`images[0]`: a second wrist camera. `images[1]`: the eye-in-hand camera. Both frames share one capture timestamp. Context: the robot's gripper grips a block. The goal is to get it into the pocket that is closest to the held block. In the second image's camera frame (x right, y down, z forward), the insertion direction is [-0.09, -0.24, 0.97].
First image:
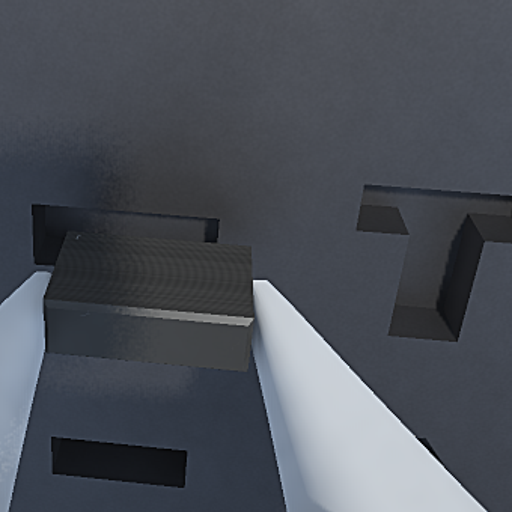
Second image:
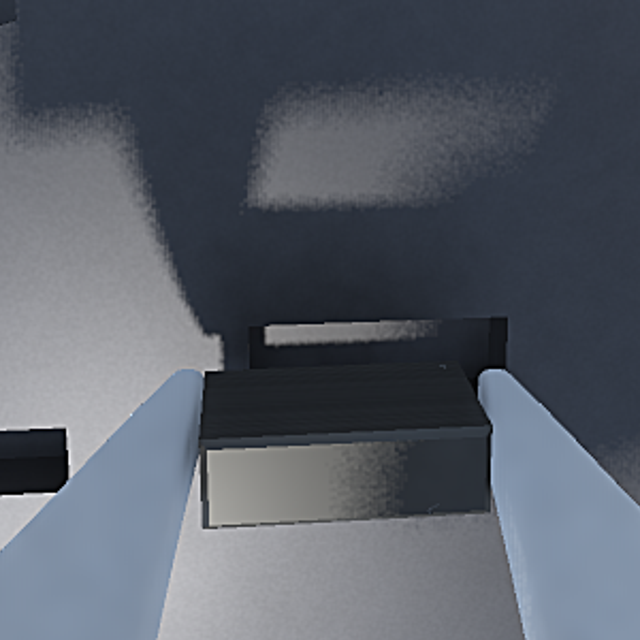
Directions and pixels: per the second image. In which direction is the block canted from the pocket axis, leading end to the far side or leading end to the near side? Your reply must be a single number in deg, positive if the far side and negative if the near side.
1
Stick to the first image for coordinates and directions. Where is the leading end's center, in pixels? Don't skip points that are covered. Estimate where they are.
[157, 260]
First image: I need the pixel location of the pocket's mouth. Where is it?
[123, 242]
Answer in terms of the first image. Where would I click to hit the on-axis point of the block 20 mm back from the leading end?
[147, 329]
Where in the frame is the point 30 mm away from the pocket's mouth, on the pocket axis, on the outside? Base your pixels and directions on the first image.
[100, 338]
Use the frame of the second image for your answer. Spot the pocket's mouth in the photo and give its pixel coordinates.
[379, 368]
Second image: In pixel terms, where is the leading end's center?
[332, 402]
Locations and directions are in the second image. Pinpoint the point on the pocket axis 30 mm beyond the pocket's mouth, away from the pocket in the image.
[412, 471]
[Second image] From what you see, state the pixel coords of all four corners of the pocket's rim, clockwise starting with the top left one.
[248, 326], [508, 316], [504, 408], [251, 420]
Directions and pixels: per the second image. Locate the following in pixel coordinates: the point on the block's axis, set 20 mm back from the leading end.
[346, 470]
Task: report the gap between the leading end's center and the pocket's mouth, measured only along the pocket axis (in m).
0.008 m
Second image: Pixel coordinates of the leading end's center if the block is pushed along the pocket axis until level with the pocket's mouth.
[327, 379]
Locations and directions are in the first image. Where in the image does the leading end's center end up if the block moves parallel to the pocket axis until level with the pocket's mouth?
[161, 239]
